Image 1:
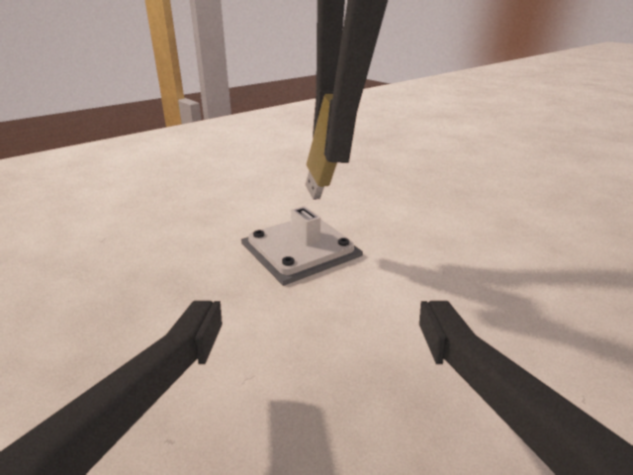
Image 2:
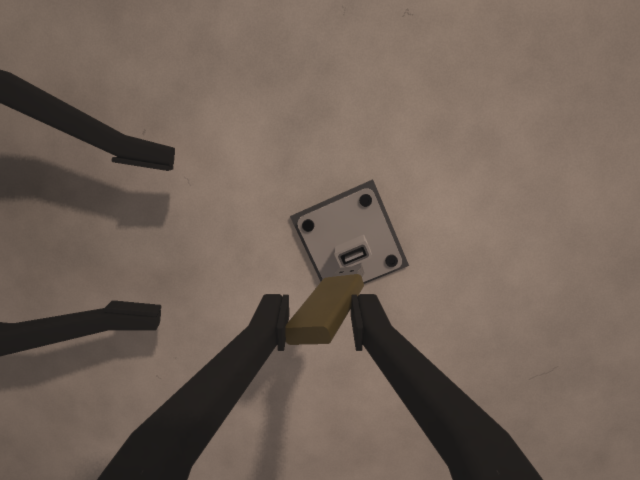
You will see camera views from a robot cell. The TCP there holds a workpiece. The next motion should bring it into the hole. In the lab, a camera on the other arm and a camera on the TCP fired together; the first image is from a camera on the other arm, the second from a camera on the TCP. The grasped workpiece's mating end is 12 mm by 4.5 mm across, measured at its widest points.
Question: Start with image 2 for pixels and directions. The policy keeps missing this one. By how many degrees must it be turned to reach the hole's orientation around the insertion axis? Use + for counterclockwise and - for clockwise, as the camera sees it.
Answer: 8°

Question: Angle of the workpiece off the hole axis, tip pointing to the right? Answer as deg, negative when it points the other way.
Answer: +20

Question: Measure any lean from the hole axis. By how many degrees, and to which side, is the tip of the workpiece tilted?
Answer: 20° to the right

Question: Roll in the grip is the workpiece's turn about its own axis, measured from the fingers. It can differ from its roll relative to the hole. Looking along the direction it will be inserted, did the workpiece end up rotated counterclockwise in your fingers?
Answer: Yes

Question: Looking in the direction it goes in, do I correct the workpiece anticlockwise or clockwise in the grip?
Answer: clockwise

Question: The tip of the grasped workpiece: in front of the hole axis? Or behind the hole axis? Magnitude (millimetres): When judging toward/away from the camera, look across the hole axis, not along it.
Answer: 3.5 mm behind

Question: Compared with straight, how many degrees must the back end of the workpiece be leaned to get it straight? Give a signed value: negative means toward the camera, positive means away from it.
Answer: -8°

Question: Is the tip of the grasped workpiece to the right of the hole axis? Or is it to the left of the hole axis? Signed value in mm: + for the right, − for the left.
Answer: -1.4

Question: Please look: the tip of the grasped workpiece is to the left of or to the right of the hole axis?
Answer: Left
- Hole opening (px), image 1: (305, 213)
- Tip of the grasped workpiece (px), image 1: (312, 192)
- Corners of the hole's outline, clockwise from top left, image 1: (295, 210), (303, 208), (315, 216), (307, 219)
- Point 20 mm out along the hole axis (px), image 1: (305, 179)
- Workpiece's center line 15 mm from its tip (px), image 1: (319, 170)
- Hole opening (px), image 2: (353, 255)
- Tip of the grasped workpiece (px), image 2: (351, 270)
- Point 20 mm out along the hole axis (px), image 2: (354, 267)
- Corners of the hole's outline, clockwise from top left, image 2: (339, 256), (363, 246), (367, 255), (343, 265)
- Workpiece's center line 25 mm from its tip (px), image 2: (333, 296)
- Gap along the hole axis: 13.2 mm
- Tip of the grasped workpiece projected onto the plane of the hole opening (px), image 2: (351, 262)
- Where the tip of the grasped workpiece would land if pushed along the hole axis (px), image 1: (312, 214)

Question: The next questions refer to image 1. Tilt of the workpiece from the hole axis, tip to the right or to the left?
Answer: Left

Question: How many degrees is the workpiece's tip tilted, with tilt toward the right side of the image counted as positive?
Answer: -12°
